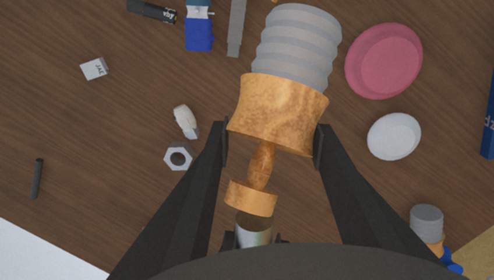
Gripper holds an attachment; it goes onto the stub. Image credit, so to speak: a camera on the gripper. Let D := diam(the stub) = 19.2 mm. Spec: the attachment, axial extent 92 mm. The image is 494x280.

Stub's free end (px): [254, 218]
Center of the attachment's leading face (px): [247, 207]
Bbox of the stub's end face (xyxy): [235, 205, 273, 232]
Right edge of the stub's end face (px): [273, 219]
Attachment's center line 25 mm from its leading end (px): [263, 156]
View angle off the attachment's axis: 81°
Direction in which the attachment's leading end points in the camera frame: [-0.30, 0.95, -0.05]
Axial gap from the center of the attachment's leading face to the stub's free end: 10.8 mm
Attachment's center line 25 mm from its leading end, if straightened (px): [248, 162]
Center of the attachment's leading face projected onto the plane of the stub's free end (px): [247, 225]

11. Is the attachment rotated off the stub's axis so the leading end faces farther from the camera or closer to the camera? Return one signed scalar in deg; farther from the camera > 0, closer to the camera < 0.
-30

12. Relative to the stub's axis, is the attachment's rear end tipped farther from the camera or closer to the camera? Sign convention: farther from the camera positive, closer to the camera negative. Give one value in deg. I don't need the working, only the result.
30

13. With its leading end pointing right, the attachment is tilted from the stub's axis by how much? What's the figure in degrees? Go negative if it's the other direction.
-15

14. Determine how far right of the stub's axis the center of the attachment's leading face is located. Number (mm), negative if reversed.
-3.6

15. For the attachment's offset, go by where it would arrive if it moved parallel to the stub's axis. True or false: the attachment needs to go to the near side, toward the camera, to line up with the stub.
False

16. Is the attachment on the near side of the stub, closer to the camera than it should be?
Yes
